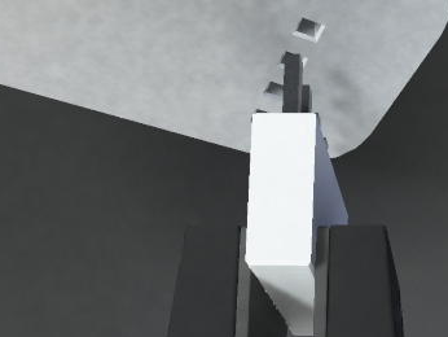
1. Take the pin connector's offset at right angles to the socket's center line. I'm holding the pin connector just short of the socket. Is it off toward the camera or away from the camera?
It's off away from the camera.
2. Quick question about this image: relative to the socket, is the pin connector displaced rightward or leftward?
It's displaced rightward.
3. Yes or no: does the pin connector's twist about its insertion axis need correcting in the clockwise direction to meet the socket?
Yes
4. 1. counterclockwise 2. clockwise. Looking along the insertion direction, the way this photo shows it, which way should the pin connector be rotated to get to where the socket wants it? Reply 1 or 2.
2
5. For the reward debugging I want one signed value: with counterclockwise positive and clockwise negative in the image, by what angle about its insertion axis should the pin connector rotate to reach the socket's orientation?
-31°
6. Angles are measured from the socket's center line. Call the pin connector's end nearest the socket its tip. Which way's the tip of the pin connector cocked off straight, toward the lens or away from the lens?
Toward
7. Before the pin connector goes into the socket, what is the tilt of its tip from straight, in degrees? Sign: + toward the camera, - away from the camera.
+6°
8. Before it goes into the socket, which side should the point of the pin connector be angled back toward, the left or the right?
It should be angled back toward the left.
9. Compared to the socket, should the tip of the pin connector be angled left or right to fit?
Left.
